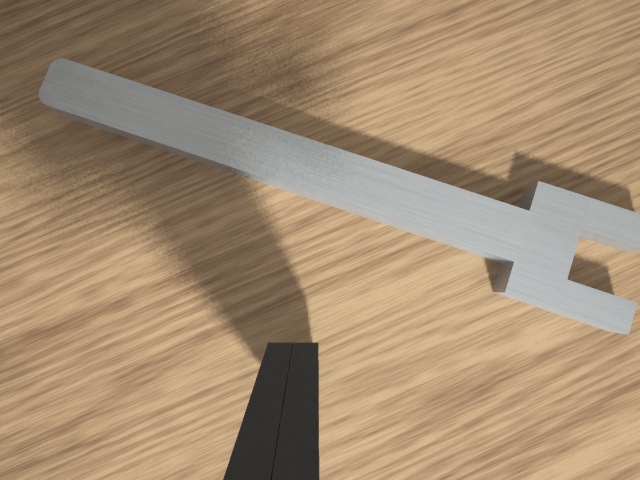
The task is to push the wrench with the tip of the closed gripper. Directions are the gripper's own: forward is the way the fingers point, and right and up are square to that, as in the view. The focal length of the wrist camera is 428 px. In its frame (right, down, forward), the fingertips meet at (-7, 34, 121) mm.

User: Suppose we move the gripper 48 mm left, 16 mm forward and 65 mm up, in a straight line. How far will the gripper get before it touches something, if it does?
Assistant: All the way
